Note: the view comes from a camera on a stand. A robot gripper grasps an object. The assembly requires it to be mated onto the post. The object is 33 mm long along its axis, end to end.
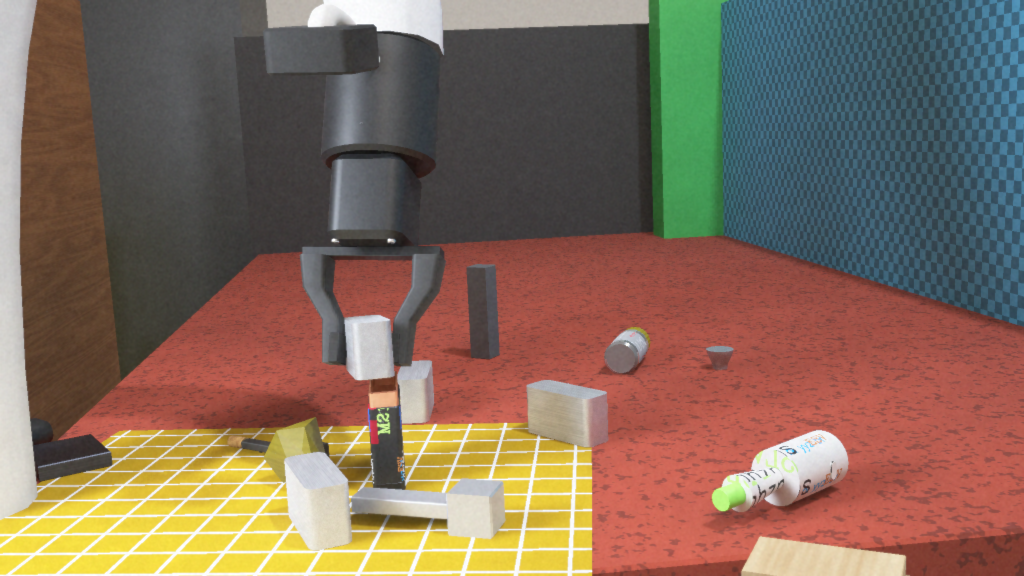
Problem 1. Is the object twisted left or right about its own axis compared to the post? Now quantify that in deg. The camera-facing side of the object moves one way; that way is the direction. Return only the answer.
Right, 9 degrees
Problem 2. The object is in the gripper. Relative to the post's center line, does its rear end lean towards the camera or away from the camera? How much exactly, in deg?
Away, 6 degrees
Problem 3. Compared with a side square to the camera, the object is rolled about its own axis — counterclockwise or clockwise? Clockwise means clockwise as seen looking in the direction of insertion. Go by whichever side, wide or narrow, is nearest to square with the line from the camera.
Counterclockwise
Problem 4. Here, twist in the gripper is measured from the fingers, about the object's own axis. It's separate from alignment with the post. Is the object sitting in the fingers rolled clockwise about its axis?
No
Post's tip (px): x=383, y=381
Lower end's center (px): x=369, y=373
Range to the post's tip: 61.1 cm
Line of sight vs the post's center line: 76 degrees
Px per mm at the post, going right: 1.7
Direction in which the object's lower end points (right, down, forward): [0.07, 1.00, 0.05]
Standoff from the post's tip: 6.1 mm
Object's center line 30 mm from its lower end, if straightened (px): x=366, y=324
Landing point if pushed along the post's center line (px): x=370, y=383
